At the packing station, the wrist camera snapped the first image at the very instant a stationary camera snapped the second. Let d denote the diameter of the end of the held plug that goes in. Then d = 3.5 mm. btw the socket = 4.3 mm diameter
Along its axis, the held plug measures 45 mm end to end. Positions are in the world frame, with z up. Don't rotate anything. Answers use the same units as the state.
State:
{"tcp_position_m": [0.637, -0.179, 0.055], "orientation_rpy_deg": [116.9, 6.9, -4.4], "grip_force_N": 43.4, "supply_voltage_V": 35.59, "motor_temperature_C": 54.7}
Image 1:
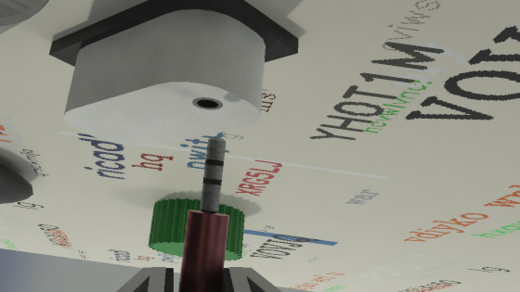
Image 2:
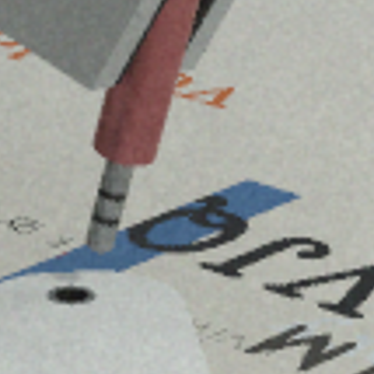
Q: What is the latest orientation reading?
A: [116.9, 6.9, -4.4]

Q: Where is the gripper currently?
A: [0.637, -0.179, 0.055]
